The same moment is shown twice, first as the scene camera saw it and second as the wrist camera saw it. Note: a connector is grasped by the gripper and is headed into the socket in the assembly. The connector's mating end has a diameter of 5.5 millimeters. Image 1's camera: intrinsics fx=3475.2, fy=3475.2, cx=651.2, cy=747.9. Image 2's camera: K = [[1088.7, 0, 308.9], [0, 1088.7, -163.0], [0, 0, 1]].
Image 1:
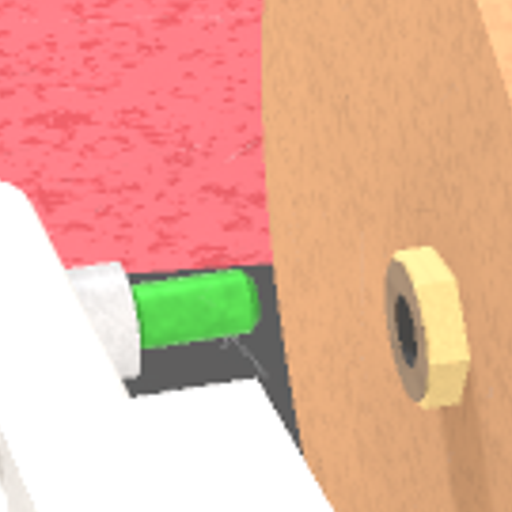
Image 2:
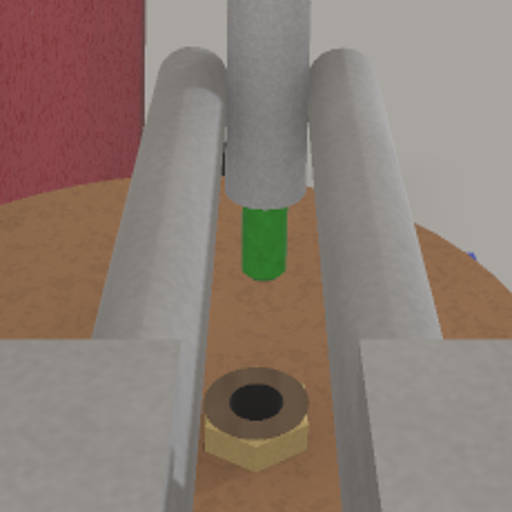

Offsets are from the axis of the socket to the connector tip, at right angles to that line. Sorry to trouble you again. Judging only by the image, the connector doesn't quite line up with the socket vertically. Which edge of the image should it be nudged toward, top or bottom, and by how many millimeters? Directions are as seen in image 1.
Bottom, 4.6 mm
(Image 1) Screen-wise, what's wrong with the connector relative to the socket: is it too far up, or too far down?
It's too far up on the screen.
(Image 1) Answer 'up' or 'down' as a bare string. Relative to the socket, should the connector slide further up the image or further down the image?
down
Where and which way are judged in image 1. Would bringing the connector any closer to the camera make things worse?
No
